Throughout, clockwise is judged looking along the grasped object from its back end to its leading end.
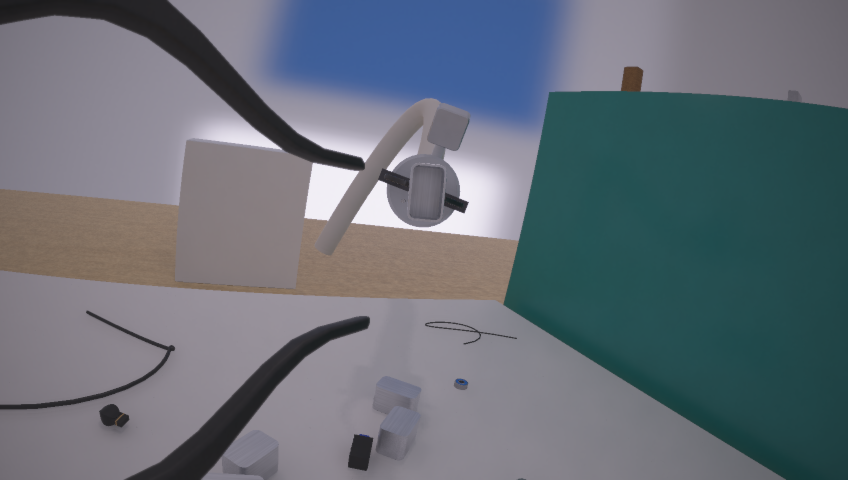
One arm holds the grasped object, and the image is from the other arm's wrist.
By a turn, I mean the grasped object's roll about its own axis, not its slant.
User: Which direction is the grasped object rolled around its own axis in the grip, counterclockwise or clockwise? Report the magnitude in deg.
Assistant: clockwise, 16 deg
